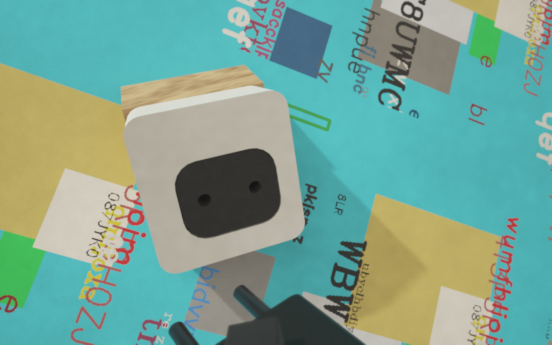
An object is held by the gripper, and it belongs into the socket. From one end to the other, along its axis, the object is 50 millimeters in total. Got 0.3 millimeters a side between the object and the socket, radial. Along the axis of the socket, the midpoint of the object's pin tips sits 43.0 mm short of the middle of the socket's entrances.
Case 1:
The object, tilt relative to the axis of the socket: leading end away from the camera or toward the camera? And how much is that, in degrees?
toward, 7°
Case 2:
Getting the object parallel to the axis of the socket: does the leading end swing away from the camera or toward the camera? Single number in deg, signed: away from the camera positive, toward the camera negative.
7
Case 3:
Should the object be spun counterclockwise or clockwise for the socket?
Clockwise
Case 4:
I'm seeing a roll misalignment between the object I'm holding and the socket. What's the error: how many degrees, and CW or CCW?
2° CCW
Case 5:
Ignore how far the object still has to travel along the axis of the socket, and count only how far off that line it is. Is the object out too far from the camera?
Yes
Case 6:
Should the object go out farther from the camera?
No
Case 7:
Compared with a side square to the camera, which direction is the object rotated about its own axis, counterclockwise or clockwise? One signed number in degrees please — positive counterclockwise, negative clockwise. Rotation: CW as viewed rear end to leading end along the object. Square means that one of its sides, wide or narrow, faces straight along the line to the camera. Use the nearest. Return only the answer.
-19
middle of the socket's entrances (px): (230, 193)
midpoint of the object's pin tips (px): (208, 309)
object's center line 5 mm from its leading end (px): (217, 318)
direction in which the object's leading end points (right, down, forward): [-0.58, -0.24, 0.78]
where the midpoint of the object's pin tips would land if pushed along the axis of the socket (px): (190, 241)
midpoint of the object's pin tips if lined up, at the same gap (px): (263, 243)
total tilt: 17°
